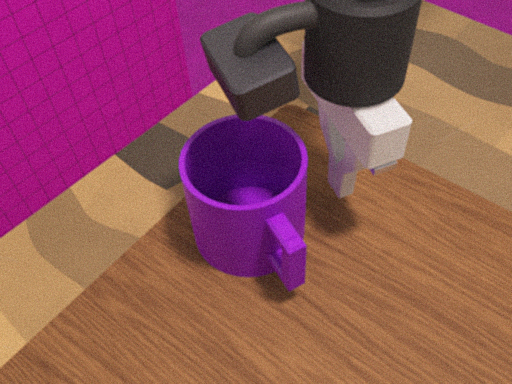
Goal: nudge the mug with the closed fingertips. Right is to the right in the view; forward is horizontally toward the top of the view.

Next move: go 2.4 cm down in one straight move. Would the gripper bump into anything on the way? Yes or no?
Yes
